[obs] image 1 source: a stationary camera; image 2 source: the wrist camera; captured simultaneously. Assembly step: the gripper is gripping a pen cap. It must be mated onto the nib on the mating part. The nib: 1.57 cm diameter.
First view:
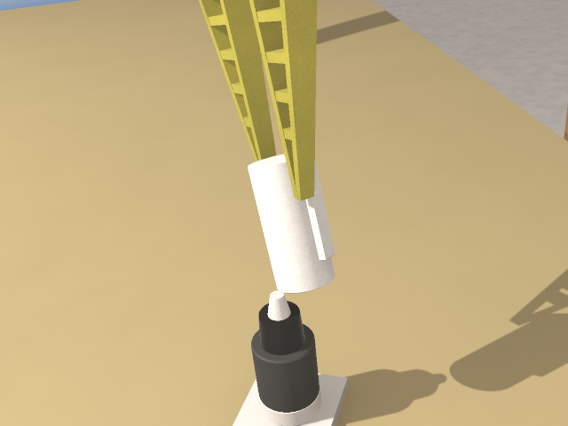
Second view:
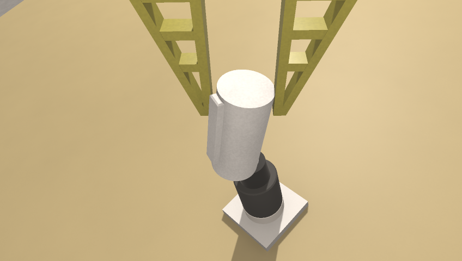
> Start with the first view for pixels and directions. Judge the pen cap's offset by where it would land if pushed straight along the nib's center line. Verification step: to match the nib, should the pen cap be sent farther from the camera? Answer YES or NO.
YES
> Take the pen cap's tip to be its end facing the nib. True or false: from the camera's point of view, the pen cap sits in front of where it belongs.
True
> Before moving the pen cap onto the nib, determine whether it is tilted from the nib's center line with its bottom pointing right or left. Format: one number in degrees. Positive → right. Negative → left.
6.6
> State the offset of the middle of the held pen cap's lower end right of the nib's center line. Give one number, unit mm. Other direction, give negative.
10
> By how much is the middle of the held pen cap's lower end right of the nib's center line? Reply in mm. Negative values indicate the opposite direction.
10
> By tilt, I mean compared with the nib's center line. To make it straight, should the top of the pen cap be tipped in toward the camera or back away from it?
It should be tipped 16.8 degrees in toward the camera.
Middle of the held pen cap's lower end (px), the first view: (306, 281)
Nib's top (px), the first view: (276, 294)
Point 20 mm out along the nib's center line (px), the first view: (270, 244)
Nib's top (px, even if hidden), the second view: (247, 151)
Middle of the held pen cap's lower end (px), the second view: (234, 162)
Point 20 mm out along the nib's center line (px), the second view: (238, 121)
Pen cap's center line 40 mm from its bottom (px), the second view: (245, 91)
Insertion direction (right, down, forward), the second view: [0.22, 0.67, 0.71]
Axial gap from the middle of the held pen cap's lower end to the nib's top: 5 mm
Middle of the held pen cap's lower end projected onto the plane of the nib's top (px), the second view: (236, 168)
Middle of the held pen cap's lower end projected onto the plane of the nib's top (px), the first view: (307, 293)
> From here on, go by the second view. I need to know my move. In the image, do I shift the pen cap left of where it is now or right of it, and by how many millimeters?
Right of it, 7 mm
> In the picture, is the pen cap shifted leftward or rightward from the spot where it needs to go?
It's shifted leftward.
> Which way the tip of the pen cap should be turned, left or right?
It should be turned to the right.
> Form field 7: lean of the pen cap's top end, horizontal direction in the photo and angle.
Right, 17.3°
